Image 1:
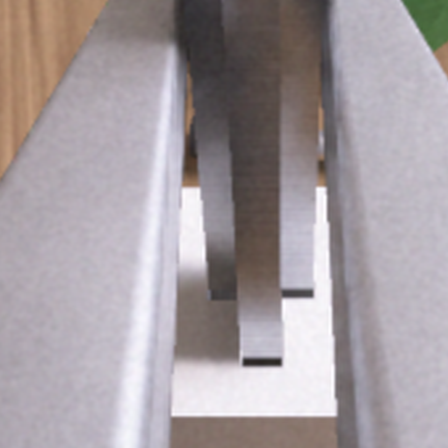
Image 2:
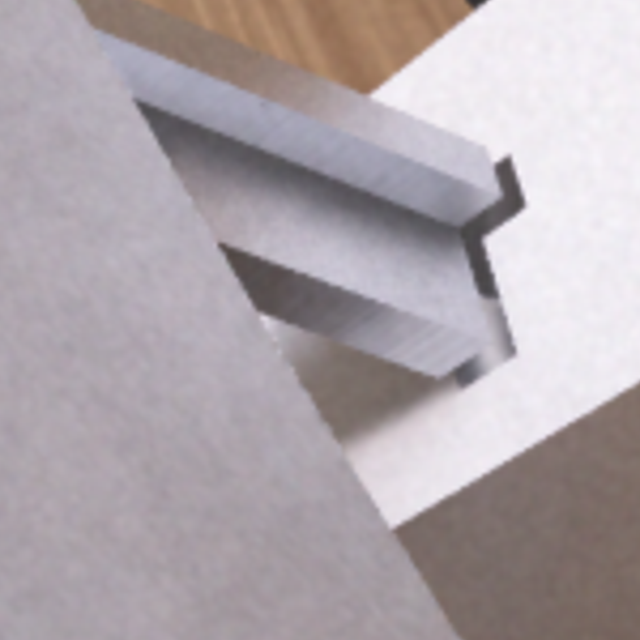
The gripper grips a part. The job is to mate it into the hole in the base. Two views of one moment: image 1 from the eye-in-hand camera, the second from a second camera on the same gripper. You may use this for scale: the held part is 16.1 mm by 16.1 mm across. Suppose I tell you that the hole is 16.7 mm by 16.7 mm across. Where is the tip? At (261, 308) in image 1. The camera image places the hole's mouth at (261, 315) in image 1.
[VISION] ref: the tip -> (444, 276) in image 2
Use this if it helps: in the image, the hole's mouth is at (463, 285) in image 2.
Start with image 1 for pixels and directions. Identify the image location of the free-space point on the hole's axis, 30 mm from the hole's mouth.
(258, 205)
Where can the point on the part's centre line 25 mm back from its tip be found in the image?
(258, 217)
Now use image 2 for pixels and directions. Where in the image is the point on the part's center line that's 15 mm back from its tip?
(305, 223)
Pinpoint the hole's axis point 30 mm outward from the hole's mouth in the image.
(178, 174)
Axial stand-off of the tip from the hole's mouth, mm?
2.1 mm
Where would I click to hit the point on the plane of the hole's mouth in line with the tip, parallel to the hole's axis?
(462, 284)
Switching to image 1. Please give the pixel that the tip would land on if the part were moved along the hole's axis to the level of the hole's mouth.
(261, 315)
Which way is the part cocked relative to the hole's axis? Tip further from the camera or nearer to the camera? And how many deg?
0 deg
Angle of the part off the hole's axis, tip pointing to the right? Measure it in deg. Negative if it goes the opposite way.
0
